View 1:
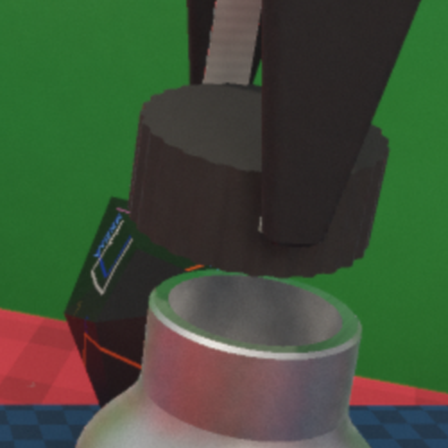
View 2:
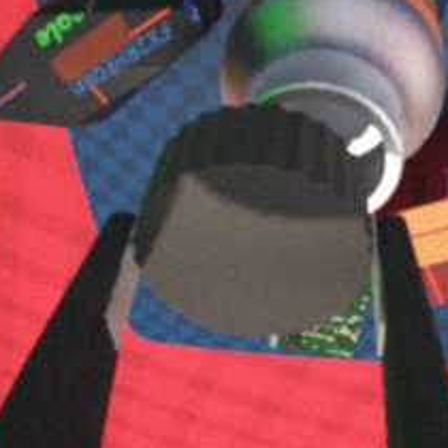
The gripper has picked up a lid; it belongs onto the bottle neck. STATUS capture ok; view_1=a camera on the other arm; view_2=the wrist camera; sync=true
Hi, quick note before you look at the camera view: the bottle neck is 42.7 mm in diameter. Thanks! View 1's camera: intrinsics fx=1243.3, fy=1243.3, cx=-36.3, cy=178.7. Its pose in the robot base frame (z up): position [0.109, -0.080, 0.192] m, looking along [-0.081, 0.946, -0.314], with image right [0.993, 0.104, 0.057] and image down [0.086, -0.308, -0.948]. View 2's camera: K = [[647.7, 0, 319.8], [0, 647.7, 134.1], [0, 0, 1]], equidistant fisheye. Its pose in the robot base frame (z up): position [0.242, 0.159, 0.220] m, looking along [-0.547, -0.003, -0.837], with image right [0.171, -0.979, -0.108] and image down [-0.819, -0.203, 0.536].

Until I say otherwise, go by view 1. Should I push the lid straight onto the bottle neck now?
No. Swing the lid's rear end 6° away from the camera, pivoting on its leading end. Move the lid 4.0 mm right and 10.6 mm toward the camera. Then slide it straight on.

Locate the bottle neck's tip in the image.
(254, 308)

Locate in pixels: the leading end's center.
(246, 220)

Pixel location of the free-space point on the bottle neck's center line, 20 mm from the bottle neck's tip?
(267, 216)

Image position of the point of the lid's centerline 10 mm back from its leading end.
(253, 177)

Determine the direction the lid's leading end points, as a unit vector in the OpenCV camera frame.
[-0.06, 0.91, 0.42]

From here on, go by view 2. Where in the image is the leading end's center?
(259, 196)

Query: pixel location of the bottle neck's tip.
(315, 161)

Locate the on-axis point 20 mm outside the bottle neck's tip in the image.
(305, 212)

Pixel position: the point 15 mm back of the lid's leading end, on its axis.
(253, 240)

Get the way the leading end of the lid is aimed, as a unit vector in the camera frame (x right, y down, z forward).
[0.00, -0.54, 0.84]

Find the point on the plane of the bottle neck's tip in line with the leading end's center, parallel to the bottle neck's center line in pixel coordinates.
(270, 159)

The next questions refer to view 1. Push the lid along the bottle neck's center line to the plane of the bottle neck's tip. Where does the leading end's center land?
(237, 286)

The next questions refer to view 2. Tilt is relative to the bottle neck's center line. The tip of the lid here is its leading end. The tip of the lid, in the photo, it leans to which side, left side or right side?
left

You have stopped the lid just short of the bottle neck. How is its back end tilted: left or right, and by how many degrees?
Right, 6°
